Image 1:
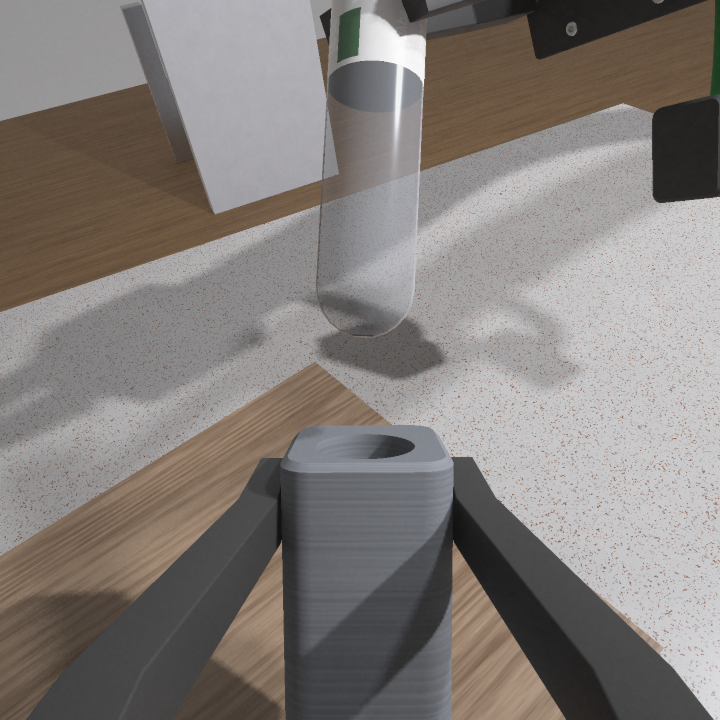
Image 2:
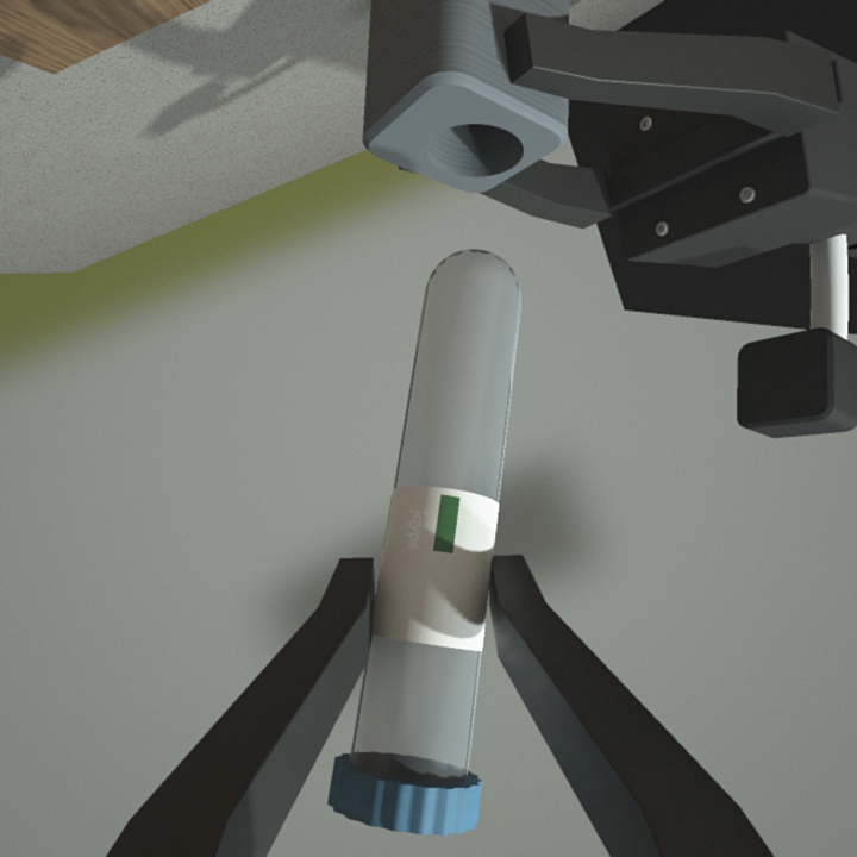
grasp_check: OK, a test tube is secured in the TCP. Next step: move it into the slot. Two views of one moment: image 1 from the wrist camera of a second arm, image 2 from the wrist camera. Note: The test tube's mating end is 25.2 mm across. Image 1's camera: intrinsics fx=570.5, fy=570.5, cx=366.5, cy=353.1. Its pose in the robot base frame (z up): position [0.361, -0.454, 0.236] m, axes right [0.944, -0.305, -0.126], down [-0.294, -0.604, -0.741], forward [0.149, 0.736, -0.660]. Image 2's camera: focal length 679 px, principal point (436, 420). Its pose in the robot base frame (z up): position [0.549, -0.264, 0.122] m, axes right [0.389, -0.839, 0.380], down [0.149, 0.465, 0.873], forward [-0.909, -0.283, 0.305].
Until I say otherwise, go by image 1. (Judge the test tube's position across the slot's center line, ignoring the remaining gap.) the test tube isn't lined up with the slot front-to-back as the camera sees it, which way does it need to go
back, away from the camera
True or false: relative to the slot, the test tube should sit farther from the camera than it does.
True
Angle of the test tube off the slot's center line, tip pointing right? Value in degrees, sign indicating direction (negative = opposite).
-3
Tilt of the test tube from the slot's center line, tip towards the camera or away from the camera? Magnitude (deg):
9° towards
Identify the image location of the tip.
(362, 336)
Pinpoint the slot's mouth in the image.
(365, 445)
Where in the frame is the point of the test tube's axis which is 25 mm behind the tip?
(367, 240)
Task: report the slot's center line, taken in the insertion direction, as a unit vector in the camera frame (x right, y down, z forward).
[0.01, 1.00, 0.09]
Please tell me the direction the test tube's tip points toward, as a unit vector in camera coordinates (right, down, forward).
[-0.05, 1.00, -0.07]
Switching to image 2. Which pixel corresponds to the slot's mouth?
(475, 152)
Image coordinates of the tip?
(478, 257)
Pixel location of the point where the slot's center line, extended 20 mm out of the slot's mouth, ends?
(472, 222)
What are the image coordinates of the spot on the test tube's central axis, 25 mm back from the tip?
(466, 343)
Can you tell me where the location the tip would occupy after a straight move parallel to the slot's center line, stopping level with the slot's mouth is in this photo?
(481, 156)
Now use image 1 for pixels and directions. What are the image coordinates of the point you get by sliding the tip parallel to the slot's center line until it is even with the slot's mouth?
(363, 448)
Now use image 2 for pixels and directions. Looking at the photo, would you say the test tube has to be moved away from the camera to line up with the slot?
No
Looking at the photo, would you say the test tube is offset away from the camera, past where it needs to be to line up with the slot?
Yes
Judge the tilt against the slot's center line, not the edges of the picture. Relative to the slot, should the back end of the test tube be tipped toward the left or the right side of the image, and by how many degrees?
Toward the right side, 5 degrees
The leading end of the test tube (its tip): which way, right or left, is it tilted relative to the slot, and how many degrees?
Right, 5°
